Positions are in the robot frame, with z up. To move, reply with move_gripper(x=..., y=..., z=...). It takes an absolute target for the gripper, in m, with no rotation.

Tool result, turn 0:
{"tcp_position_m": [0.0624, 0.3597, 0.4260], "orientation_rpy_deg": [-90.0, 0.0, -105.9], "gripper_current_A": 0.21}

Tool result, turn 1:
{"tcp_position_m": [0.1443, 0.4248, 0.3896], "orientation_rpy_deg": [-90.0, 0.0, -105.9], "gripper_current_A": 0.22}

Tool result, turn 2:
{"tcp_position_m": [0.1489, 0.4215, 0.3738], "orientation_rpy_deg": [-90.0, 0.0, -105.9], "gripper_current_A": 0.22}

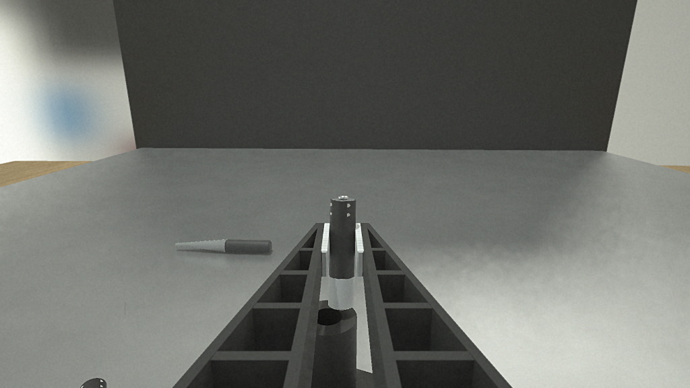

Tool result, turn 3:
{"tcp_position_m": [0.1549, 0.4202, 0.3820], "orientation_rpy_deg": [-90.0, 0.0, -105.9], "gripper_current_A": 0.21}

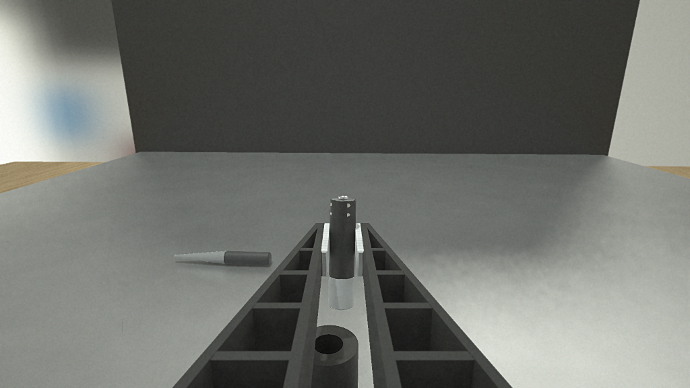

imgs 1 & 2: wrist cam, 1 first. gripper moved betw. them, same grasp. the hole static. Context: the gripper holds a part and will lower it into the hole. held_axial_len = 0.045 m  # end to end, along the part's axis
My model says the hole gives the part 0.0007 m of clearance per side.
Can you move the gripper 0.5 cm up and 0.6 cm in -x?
move_gripper(x=0.1489, y=0.4202, z=0.3870)
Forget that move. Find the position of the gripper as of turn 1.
[0.1443, 0.4248, 0.3896]
